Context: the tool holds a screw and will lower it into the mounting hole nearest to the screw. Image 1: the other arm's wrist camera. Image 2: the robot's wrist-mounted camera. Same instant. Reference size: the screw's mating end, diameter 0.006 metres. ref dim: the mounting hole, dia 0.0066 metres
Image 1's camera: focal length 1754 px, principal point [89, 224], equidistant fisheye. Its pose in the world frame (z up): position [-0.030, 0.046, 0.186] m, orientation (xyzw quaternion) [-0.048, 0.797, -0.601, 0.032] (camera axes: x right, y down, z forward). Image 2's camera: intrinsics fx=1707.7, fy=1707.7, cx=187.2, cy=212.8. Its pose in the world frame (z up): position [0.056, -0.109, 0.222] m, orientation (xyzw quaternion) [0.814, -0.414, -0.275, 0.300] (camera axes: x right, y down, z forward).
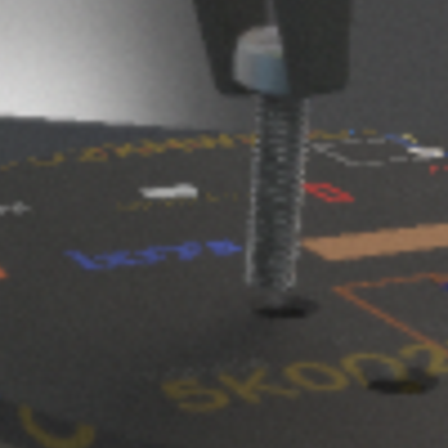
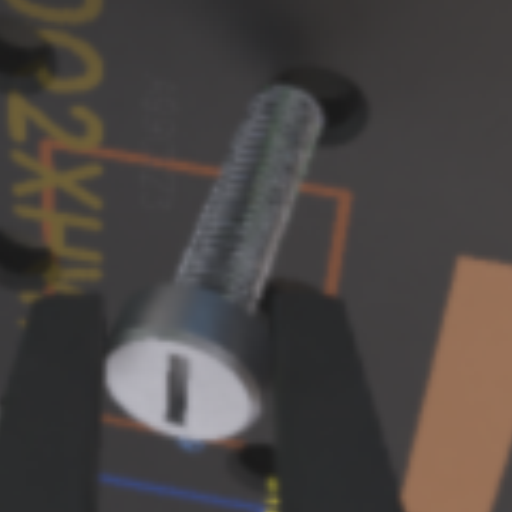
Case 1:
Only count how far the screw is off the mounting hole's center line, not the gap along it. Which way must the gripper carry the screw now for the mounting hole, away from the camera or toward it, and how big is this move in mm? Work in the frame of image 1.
Away from the camera, 3 mm.
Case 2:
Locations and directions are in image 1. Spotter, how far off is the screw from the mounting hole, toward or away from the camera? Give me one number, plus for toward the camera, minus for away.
+3 mm
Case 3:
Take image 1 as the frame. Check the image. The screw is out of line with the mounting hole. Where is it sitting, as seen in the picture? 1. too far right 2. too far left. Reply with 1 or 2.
2
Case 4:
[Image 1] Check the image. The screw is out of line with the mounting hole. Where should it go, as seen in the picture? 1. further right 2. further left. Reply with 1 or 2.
1
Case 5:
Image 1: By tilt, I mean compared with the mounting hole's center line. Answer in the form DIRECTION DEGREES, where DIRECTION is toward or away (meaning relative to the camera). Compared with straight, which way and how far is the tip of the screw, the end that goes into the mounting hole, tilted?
away 5
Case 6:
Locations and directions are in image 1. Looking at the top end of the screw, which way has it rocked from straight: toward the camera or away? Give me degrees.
Toward the camera, 5°
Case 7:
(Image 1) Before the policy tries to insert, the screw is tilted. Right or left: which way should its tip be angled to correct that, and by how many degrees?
Right, 2 degrees
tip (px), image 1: [269, 282]
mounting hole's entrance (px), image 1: [281, 306]
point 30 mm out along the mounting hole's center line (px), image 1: [291, 53]
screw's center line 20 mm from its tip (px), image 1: [283, 116]
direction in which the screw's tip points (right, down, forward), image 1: [-0.04, 0.93, 0.36]
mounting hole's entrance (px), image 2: [314, 108]
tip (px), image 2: [286, 111]
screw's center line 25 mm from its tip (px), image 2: [193, 348]
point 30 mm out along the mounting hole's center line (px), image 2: [250, 400]
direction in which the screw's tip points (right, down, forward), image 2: [0.29, -0.69, 0.66]
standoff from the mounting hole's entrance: 4 mm
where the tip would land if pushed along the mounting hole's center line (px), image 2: [294, 78]
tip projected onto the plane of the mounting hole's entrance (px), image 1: [268, 314]
